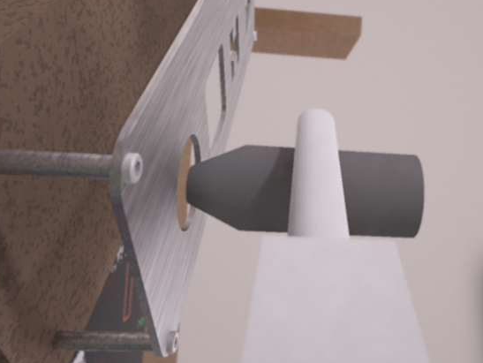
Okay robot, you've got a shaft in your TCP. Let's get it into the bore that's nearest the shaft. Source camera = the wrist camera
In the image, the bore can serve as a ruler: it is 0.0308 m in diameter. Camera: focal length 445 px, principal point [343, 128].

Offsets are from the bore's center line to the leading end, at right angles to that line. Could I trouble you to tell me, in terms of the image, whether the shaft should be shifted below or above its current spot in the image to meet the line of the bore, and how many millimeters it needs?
Above, 1 mm
